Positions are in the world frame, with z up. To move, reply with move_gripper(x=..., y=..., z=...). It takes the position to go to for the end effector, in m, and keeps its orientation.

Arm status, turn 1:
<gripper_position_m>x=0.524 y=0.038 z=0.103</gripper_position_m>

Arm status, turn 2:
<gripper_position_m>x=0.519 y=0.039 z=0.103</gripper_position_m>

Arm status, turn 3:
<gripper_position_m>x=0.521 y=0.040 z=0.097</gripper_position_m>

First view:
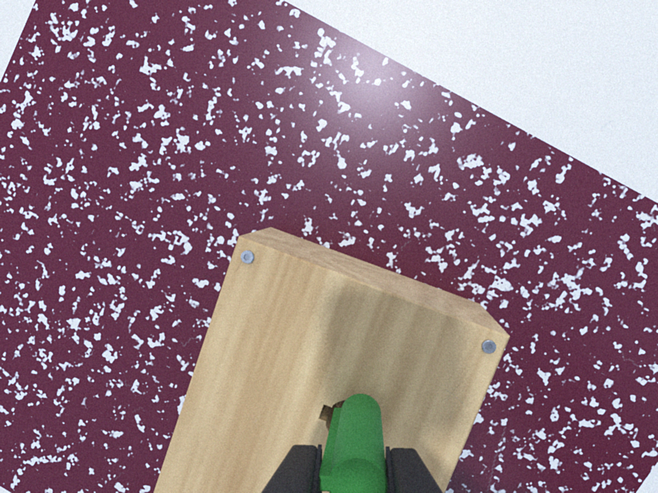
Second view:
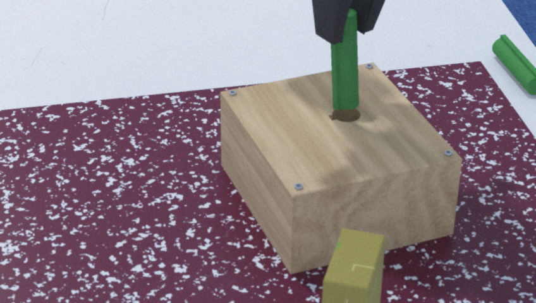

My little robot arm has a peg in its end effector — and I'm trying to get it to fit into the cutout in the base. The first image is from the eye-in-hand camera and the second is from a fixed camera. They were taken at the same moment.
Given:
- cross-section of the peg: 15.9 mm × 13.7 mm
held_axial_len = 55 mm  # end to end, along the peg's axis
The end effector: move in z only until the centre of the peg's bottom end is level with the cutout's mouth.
move_gripper(x=0.521, y=0.040, z=0.095)
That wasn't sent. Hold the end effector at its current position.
move_gripper(x=0.521, y=0.040, z=0.097)
